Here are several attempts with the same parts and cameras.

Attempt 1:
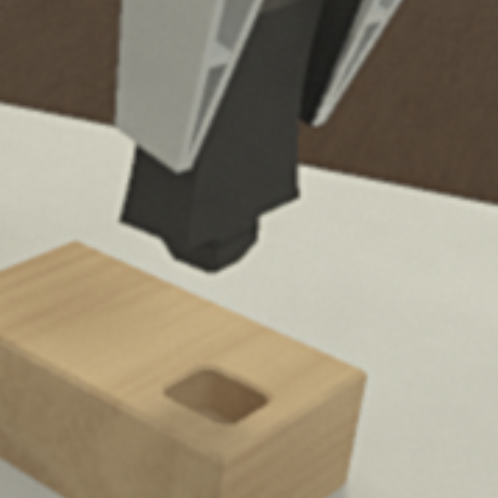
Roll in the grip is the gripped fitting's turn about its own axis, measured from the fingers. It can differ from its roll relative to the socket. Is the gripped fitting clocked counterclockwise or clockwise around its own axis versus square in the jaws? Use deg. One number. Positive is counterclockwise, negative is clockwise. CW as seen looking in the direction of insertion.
1

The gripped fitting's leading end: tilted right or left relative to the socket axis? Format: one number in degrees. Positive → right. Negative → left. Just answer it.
2

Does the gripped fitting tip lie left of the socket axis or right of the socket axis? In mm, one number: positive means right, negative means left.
-5.1

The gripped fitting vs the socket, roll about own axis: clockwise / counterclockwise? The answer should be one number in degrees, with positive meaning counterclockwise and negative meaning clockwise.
-1

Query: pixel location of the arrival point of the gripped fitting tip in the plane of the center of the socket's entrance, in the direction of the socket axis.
(188, 382)

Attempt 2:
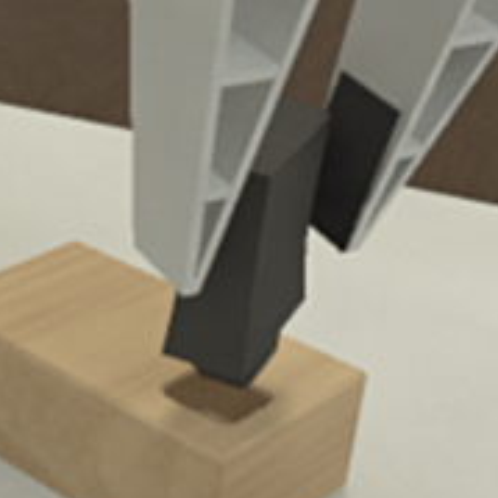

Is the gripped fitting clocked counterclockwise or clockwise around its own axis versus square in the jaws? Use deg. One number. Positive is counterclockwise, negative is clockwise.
27

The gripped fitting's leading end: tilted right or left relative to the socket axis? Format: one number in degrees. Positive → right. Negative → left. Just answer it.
1

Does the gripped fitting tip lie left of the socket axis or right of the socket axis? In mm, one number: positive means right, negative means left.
1.7

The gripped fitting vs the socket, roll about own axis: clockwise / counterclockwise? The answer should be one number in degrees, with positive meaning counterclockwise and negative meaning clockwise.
14

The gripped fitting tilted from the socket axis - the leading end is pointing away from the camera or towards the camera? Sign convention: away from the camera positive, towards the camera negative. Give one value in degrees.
3

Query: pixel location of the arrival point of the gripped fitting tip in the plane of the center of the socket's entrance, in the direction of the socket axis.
(226, 394)
